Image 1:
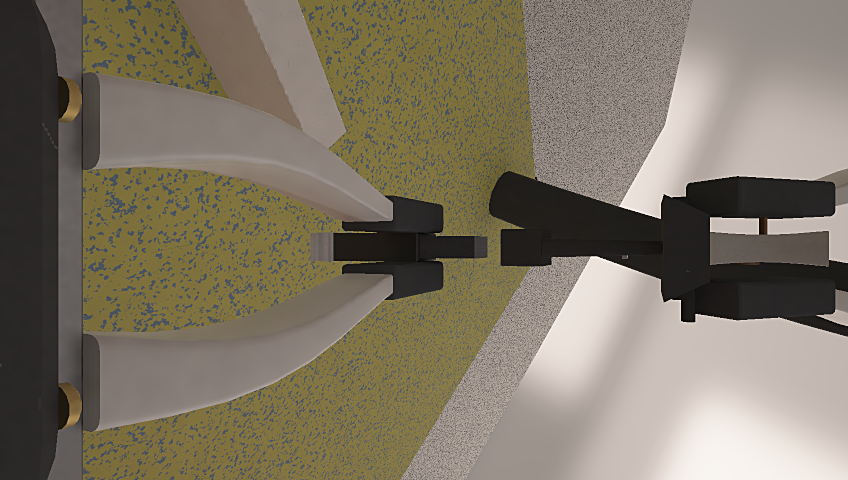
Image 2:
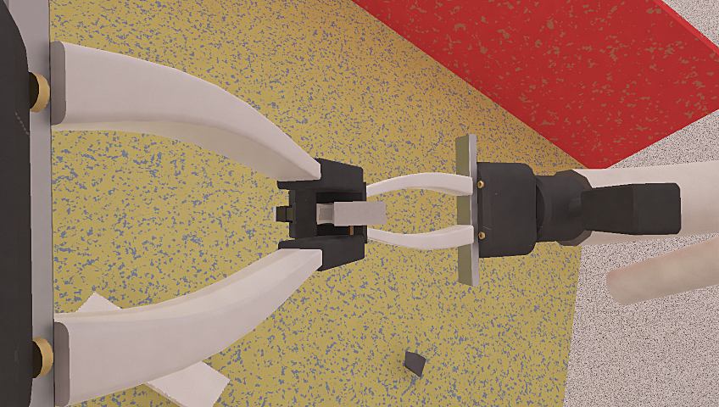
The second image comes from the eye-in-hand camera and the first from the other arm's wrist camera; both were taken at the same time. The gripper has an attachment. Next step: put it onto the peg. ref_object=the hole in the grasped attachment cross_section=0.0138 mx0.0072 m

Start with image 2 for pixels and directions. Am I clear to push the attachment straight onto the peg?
Yes. It's lined up and straight, so guide it straight on.

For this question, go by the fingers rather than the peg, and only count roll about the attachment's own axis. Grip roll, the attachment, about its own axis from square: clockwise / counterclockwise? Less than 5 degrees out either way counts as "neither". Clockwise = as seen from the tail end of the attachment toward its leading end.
neither

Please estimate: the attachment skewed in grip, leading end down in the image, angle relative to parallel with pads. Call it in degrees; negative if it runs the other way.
0
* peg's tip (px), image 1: (481, 247)
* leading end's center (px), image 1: (507, 247)
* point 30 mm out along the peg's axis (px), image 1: (577, 247)
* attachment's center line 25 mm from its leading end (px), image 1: (590, 247)
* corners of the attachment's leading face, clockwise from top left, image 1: (500, 229), (514, 230), (514, 263), (500, 266)
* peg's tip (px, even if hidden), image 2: (305, 213)
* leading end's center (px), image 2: (308, 213)
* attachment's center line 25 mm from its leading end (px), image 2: (321, 213)
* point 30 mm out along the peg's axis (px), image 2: (319, 213)
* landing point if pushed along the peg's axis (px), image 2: (305, 213)
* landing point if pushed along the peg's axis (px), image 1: (481, 247)
